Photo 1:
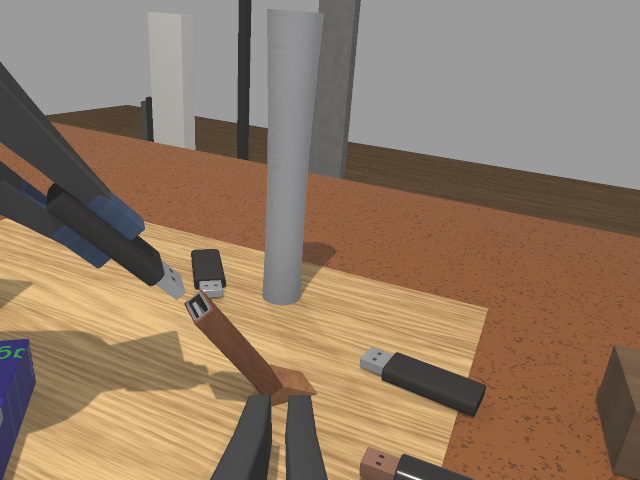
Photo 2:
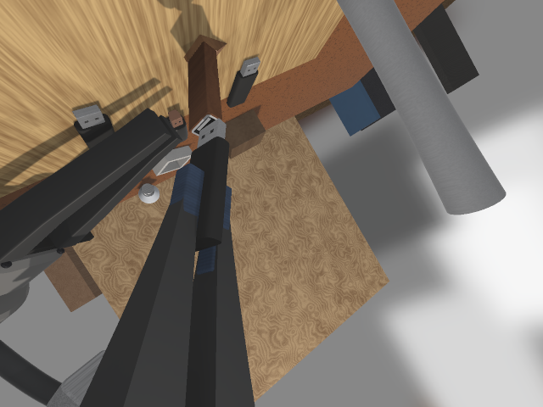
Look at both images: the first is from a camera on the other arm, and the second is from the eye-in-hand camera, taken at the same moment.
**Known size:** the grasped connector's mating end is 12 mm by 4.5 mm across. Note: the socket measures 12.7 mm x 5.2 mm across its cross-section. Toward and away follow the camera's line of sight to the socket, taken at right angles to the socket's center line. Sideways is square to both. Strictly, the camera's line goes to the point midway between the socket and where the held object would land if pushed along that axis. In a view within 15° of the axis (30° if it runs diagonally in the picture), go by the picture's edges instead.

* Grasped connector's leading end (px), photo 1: (178, 287)
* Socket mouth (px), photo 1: (197, 305)
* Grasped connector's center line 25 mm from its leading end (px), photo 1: (127, 247)
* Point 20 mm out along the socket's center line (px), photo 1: (163, 269)
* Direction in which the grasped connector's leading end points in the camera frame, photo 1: [0.53, 0.59, 0.61]
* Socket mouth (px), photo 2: (205, 126)
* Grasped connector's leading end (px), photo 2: (212, 127)
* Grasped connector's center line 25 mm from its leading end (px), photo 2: (206, 174)
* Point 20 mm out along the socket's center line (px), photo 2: (207, 161)
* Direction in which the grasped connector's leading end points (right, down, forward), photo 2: [-0.03, -0.87, 0.49]
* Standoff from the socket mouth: 0.68 cm
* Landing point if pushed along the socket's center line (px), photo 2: (212, 115)
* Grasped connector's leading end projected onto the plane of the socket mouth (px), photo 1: (189, 299)

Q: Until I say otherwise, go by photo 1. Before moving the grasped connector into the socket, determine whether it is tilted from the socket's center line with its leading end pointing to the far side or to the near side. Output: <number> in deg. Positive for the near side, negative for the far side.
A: -2

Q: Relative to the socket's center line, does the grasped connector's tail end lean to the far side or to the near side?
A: Near side

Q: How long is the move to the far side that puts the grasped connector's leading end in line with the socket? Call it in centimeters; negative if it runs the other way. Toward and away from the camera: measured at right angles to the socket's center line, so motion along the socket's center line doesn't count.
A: -0.74

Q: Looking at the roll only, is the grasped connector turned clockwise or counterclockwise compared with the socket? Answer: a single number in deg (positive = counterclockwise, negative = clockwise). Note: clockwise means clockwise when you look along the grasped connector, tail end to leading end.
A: -8

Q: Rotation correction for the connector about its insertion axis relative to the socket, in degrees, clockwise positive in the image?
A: -8

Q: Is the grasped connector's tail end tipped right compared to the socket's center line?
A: No

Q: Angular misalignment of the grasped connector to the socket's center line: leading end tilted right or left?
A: Right

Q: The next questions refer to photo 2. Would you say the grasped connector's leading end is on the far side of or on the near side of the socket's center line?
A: Near side

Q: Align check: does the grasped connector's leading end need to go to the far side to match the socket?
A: Yes

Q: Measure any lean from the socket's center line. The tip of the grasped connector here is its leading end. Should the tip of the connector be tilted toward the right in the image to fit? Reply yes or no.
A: no

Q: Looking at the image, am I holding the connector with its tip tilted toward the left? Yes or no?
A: No

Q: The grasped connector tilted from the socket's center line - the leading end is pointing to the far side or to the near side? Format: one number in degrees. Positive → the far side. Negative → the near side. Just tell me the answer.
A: 3

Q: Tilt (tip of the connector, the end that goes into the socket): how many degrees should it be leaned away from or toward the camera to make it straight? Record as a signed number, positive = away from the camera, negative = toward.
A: -3°

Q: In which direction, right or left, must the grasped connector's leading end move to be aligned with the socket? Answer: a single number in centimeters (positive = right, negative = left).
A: -0.32

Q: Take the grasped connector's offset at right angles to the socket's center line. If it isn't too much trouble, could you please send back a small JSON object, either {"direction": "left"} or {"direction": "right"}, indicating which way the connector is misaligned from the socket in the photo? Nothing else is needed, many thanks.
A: {"direction": "right"}
